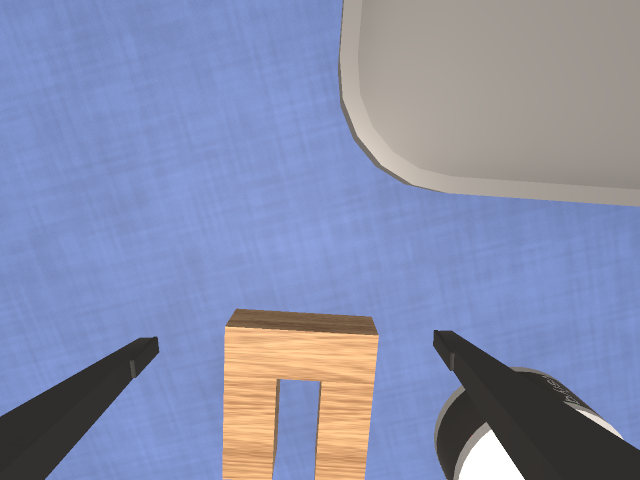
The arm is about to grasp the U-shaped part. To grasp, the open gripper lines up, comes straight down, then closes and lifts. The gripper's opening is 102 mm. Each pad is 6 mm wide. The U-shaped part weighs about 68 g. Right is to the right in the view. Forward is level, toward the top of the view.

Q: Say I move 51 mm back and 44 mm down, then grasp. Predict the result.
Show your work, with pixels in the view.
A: Open fingertips: (204, 396) and (400, 391)
Their height above the table: 14 mm
Way in: clear.
The fingers overlap it by 9 mm from their tips.
Width at the pads: 73 mm
Once gripped, the pads press on it about 5° from head-on.
Weight: about 68 g
Center of mass: (299, 390), 1 mm horizontally from the middle of where it's gripped
The pads can hold that.
Answer: It's held firmly, and lifts cleanly.
